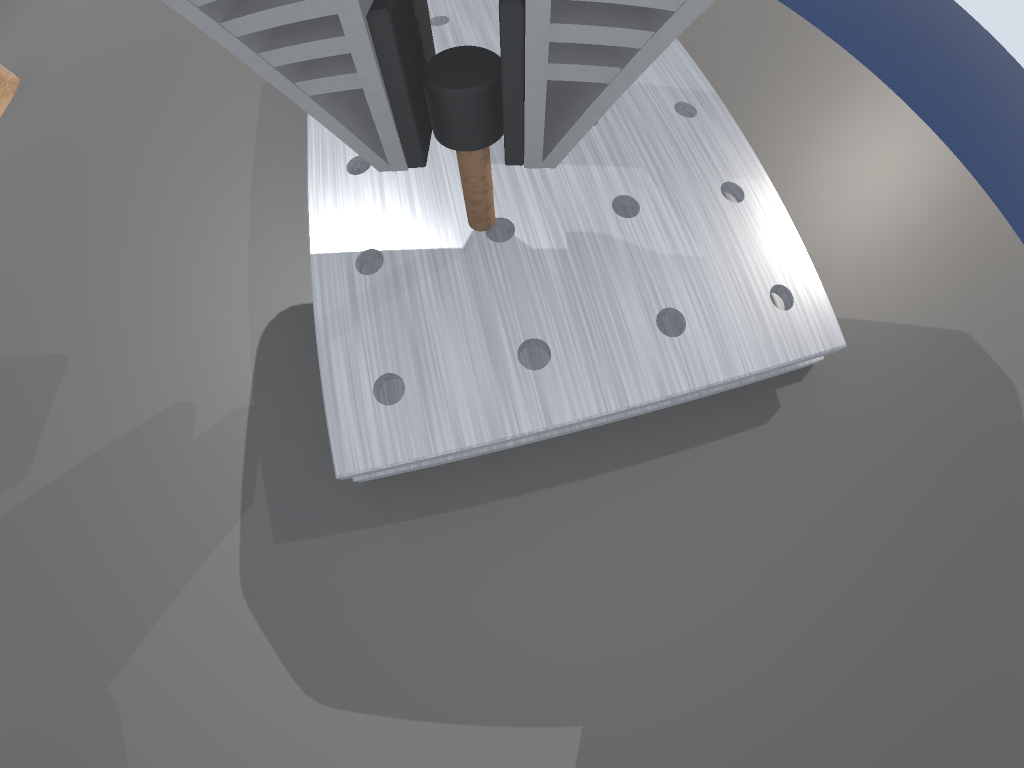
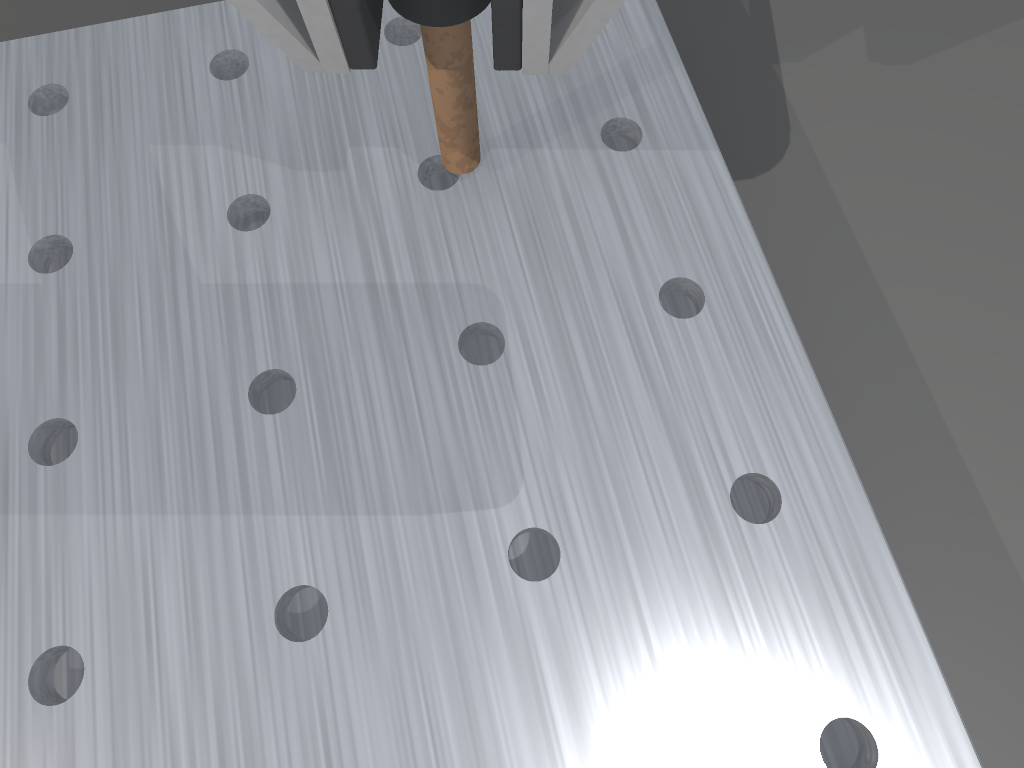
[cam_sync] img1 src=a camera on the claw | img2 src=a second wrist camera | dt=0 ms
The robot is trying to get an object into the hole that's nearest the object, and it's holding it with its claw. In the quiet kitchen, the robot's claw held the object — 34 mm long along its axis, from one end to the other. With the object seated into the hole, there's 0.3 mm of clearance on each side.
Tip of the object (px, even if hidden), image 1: (481, 221)
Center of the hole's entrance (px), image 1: (500, 229)
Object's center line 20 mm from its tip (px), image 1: (471, 143)
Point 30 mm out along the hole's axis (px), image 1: (491, 105)
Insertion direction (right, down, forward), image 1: [0.01, 0.26, 0.97]
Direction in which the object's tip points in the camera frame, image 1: [0.01, 0.26, 0.97]
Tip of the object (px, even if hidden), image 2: (461, 160)
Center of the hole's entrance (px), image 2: (438, 172)
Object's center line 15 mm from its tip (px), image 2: (450, 62)
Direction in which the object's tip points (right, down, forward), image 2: [0.01, 0.33, 0.94]
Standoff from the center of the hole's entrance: 2.6 mm
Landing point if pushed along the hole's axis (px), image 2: (462, 173)
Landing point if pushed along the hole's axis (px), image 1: (482, 229)
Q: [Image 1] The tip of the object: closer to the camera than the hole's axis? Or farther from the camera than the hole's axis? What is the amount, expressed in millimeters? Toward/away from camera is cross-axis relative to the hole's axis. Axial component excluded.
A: 0.5 mm farther
